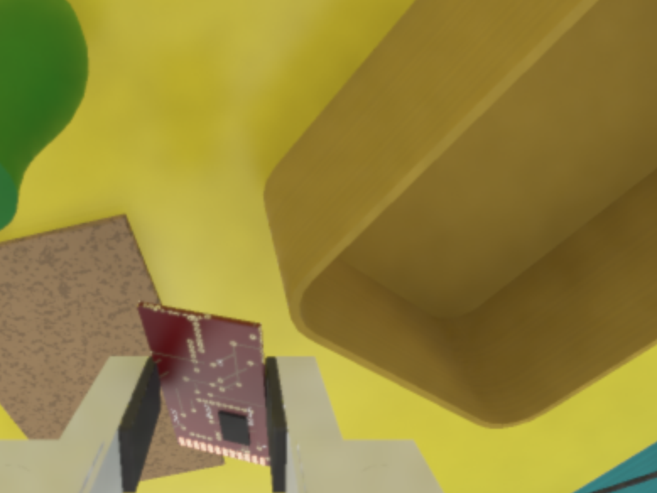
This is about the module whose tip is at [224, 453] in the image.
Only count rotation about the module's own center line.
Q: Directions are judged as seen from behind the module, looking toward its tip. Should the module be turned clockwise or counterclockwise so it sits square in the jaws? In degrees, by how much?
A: 18° counterclockwise
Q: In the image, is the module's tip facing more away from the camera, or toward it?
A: Away
